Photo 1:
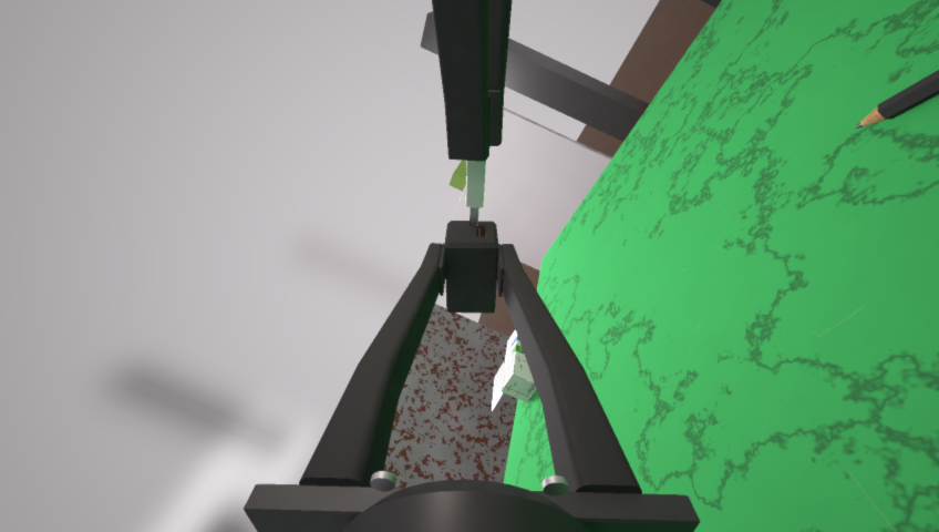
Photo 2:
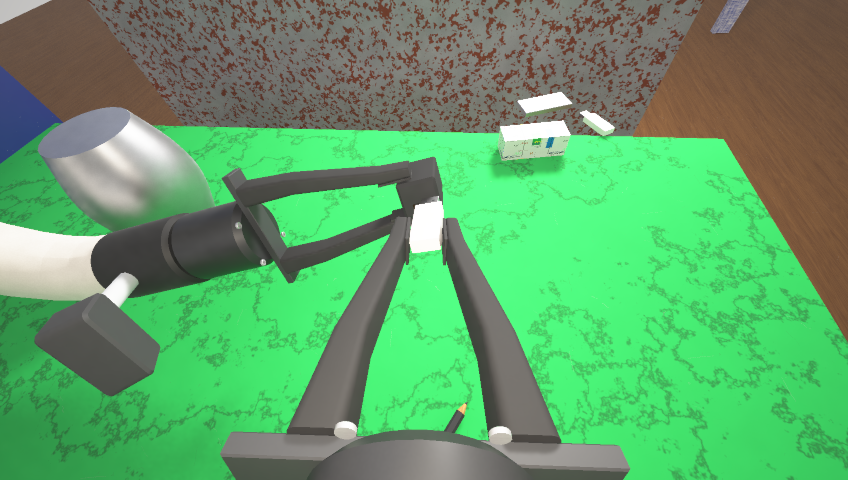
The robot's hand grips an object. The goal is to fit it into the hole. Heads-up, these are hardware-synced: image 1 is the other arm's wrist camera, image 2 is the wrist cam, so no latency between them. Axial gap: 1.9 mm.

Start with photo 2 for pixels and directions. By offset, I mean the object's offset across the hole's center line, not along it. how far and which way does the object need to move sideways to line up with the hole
5.7 mm left
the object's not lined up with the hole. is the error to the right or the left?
to the right
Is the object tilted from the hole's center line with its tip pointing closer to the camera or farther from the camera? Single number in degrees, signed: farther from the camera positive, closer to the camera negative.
-2
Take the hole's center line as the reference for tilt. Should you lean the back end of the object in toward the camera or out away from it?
toward
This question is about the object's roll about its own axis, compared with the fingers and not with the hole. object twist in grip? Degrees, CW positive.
-13°
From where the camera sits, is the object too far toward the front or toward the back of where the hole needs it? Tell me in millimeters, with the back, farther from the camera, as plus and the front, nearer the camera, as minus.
-5.9 mm
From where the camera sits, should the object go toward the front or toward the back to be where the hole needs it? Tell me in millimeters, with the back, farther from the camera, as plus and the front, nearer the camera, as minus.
+5.9 mm
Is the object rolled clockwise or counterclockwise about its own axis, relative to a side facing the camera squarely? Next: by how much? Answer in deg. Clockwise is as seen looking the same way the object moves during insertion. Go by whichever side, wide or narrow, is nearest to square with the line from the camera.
Counterclockwise, 18°
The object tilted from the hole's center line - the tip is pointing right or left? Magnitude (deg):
Right, 2°
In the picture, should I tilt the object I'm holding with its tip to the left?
Yes
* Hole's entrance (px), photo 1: x=481, y=230
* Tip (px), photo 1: x=474, y=221
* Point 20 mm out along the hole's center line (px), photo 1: x=482, y=194
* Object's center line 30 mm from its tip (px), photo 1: x=476, y=166
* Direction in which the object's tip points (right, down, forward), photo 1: [-0.02, 0.81, 0.58]
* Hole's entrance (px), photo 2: x=421, y=205
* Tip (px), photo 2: x=430, y=200
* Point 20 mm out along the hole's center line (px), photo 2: x=420, y=219
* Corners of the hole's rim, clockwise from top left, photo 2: x=412, y=204, x=429, y=200, x=431, y=206, x=414, y=210
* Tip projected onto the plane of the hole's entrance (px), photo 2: x=430, y=198
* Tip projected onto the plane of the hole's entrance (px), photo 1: x=474, y=224
